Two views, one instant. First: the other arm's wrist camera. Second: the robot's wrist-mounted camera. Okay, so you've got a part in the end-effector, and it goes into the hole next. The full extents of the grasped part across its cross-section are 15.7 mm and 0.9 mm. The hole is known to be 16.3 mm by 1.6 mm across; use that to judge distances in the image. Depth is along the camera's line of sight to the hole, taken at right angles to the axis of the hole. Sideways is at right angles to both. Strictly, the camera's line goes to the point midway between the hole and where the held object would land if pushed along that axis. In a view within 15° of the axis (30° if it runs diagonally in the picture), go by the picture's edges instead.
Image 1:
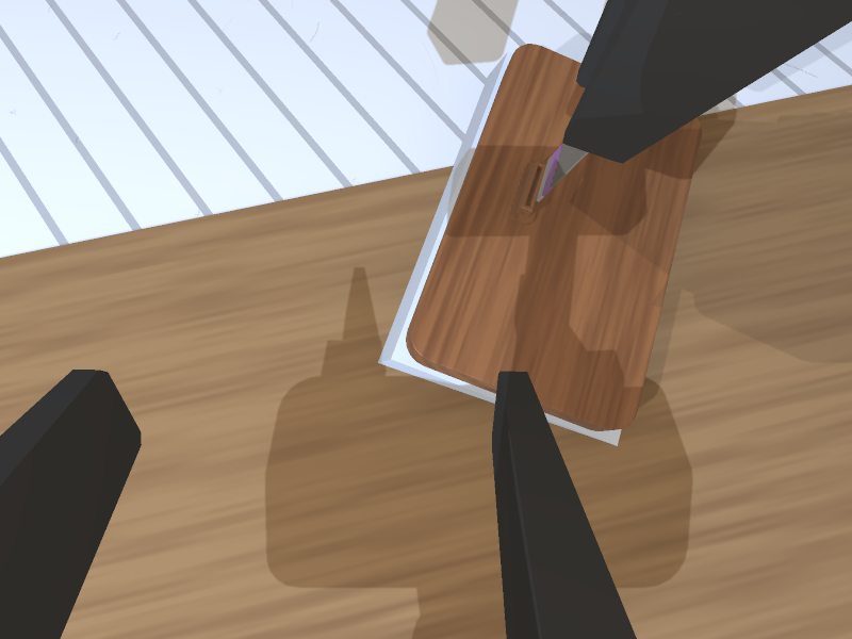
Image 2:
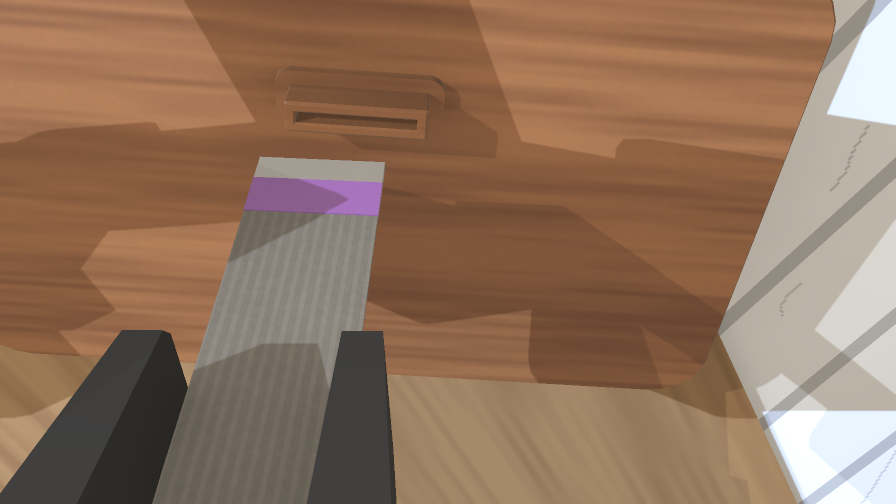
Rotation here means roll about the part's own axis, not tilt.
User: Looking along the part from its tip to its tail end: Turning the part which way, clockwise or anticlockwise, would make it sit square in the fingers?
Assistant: Clockwise
